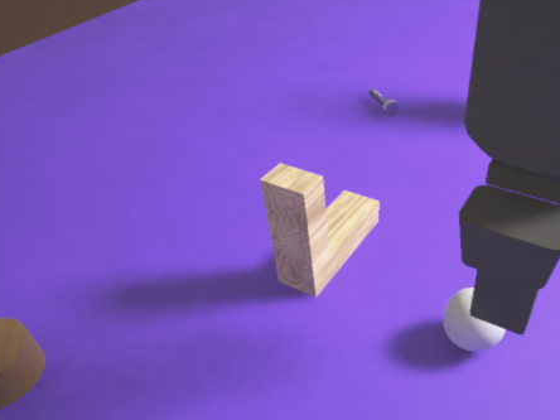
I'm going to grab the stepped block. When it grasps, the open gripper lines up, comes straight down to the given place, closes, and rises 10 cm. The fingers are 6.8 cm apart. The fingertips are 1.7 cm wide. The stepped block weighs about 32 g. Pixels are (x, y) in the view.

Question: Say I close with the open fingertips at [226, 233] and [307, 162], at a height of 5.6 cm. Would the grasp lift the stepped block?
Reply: Yes.
